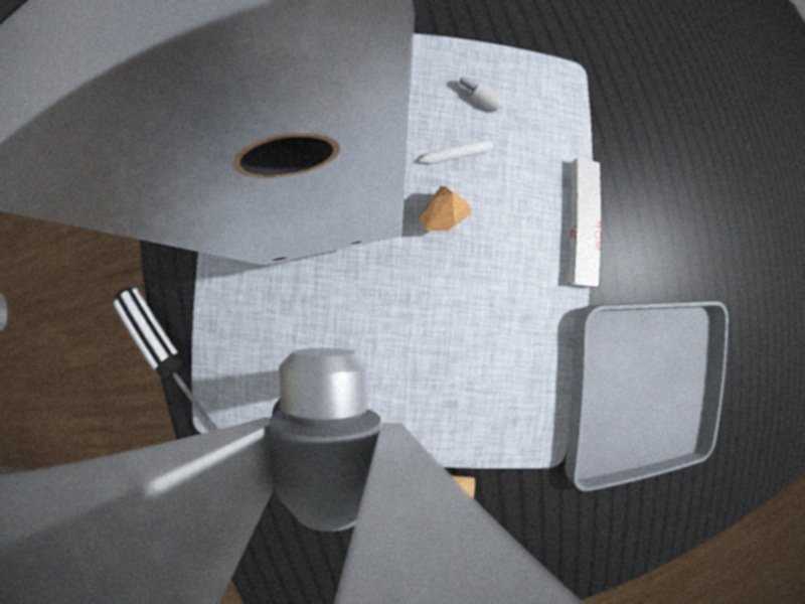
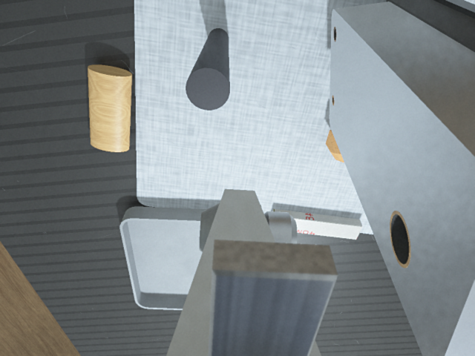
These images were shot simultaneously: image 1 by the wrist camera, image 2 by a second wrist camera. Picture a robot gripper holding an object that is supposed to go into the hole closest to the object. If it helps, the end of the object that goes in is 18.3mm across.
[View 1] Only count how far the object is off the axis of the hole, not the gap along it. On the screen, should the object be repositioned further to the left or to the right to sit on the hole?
It should be repositioned further to the left.

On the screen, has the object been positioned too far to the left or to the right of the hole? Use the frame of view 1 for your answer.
It has been positioned too far to the right.

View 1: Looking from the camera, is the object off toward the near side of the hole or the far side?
Far side

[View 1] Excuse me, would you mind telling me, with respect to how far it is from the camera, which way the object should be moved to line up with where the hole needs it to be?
Nearer the camera

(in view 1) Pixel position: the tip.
[323, 351]

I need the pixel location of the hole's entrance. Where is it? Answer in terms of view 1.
[286, 157]

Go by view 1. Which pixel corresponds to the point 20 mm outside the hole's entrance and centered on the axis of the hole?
[301, 255]

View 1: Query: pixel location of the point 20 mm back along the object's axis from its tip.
[326, 444]

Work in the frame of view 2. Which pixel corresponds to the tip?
[293, 235]

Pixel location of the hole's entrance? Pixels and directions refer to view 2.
[399, 238]

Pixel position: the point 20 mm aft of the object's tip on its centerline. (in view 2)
[244, 233]

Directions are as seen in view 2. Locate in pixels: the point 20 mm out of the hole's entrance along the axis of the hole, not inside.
[345, 243]

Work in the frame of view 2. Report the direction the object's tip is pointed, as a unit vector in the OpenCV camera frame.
[1.00, 0.06, 0.04]

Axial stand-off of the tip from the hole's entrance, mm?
39.1 mm

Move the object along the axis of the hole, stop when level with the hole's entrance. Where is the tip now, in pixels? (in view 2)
[394, 227]

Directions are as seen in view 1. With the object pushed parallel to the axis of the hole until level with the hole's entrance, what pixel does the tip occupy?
[291, 167]

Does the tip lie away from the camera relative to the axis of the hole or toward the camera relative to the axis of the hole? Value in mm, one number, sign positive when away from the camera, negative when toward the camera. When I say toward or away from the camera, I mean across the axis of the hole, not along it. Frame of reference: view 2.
3.6

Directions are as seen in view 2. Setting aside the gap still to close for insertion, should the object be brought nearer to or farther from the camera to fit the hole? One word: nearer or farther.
nearer
